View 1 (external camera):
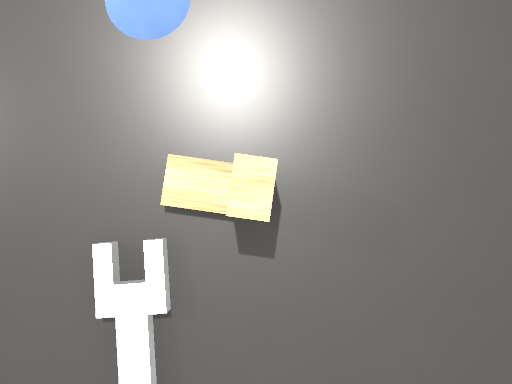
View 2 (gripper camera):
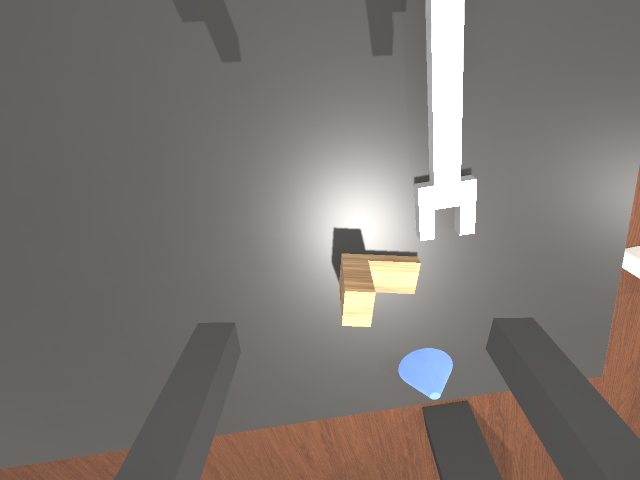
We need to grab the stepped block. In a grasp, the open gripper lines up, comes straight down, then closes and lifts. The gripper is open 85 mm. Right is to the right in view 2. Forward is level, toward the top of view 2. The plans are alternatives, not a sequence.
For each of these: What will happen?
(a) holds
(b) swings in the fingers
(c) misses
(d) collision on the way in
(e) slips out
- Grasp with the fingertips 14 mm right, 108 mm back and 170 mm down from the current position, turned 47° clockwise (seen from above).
e
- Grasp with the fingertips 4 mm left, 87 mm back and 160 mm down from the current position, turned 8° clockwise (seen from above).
a
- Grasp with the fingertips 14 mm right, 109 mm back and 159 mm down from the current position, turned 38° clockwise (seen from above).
e
